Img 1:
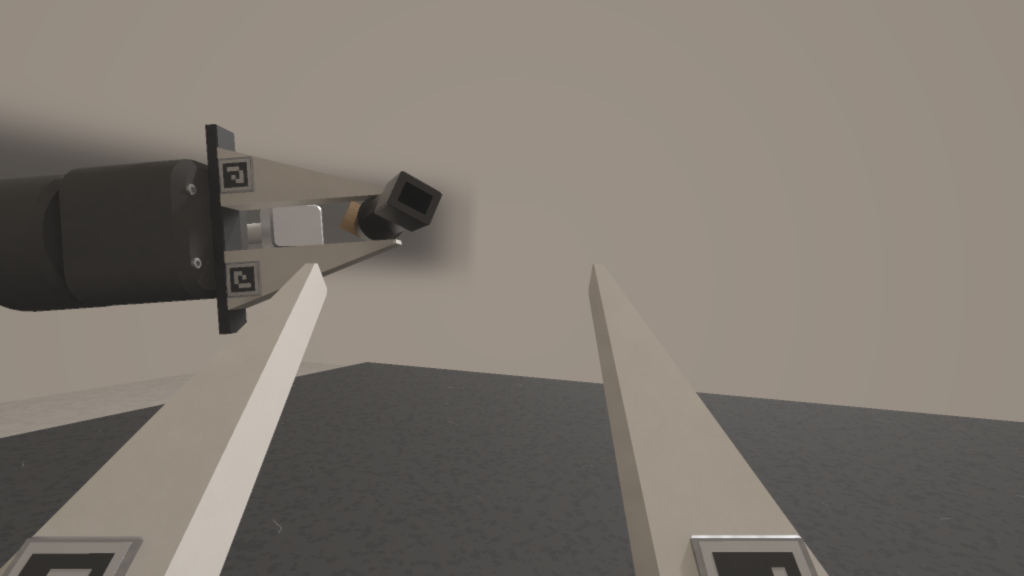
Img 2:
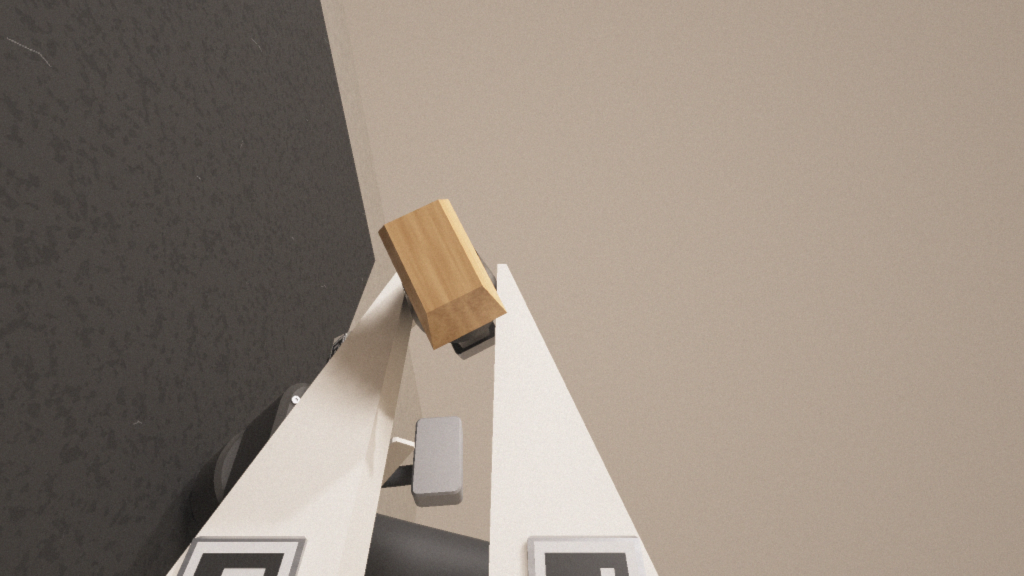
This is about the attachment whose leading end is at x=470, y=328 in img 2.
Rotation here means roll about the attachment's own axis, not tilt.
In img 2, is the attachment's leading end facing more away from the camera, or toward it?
away

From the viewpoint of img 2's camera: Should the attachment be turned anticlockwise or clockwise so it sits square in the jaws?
clockwise

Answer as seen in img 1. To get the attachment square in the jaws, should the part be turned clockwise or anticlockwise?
anticlockwise
